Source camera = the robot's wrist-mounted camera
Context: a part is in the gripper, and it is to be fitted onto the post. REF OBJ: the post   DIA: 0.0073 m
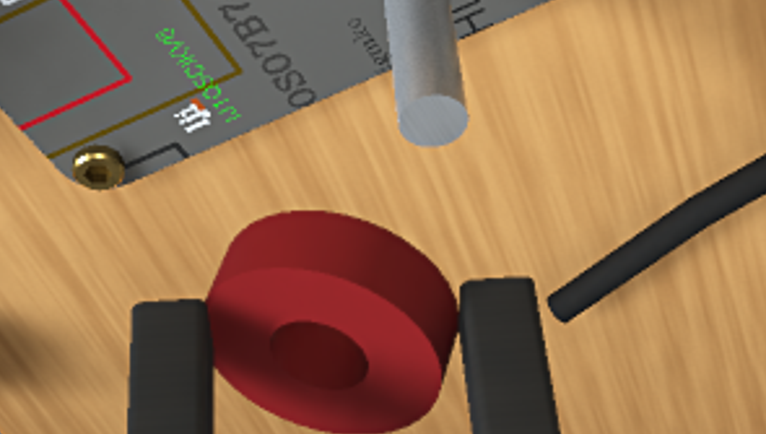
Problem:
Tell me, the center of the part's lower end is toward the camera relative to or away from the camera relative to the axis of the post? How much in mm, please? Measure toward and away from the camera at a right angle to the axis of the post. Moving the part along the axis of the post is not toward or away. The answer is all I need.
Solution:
2.0 mm away
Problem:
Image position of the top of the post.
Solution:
(433, 121)
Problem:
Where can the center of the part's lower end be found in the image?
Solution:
(341, 296)
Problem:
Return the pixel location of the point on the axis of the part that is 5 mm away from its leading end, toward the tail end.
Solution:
(326, 334)
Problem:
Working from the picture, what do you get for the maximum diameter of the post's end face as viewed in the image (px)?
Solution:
70
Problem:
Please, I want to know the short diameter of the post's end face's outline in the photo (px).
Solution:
51
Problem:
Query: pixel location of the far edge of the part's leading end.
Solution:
(351, 374)
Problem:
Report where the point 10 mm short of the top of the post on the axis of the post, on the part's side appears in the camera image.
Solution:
(442, 189)
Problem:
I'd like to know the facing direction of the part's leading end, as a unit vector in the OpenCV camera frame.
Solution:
[0.27, -0.72, 0.64]
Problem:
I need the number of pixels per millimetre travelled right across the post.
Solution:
9.7
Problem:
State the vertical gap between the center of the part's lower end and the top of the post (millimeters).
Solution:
20.9
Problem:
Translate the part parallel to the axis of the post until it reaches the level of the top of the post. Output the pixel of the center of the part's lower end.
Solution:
(330, 146)
